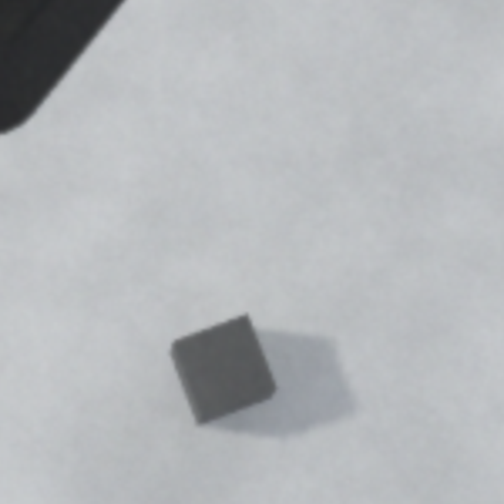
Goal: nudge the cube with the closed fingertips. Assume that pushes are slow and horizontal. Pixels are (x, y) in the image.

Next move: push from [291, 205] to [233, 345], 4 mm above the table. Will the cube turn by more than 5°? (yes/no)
no

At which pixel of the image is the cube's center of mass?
[222, 370]

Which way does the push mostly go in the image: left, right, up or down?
down
